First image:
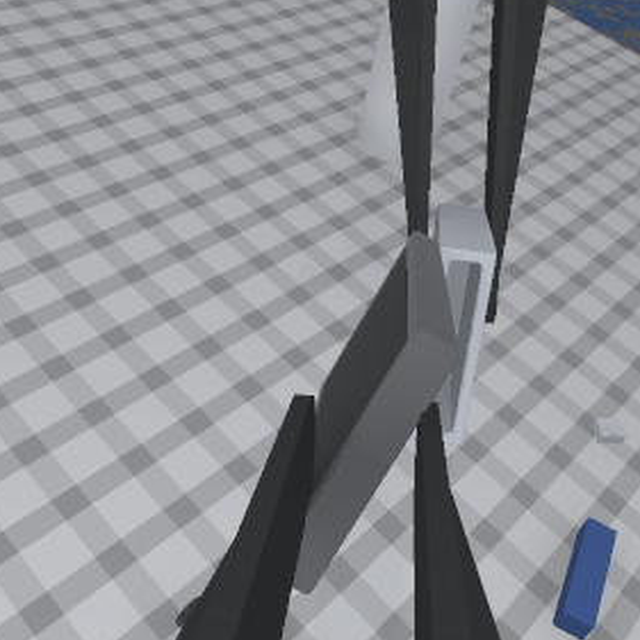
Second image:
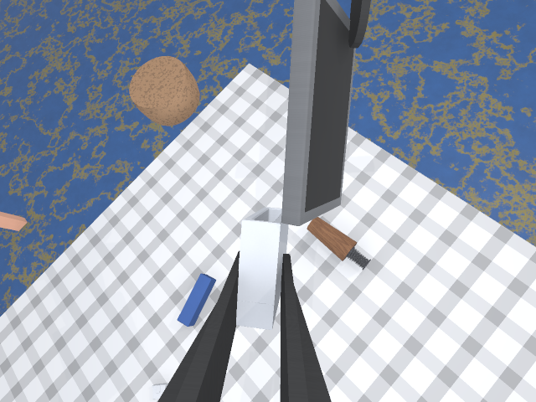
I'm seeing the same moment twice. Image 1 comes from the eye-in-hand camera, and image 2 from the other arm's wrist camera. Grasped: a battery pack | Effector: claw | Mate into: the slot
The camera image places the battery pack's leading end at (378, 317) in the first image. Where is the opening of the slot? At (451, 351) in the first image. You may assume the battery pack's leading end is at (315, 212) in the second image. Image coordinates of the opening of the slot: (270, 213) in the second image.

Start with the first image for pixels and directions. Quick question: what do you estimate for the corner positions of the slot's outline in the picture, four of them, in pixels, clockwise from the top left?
(450, 260), (482, 264), (452, 435), (422, 431)
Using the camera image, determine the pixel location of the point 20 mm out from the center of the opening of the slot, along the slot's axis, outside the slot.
(453, 384)
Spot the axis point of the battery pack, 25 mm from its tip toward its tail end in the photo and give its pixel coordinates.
(375, 347)
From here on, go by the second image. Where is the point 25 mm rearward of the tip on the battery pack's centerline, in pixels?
(319, 160)
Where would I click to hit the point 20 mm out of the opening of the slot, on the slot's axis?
(273, 175)
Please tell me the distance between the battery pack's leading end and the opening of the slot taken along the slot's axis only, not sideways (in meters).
0.0034
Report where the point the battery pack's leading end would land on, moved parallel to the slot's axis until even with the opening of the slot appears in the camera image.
(314, 219)
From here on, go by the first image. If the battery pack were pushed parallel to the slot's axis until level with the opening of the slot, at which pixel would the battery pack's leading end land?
(379, 313)
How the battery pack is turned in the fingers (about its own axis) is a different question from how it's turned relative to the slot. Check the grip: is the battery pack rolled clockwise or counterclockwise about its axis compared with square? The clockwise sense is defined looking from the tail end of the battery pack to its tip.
clockwise
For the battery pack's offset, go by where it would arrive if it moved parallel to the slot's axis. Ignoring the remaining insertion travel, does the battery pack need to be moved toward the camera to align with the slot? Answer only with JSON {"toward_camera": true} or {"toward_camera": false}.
{"toward_camera": false}
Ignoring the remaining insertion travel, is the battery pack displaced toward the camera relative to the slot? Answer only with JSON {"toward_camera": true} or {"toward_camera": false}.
{"toward_camera": true}
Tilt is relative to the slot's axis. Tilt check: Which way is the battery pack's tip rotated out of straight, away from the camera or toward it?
The tip is rotated 7° away from the camera.
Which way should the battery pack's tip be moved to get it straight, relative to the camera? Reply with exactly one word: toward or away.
toward
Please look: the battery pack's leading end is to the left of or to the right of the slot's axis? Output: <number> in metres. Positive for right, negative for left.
-0.0216
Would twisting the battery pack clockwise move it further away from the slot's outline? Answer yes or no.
Yes
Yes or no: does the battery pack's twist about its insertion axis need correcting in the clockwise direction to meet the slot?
No
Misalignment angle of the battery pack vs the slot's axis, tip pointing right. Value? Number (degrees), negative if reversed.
-1
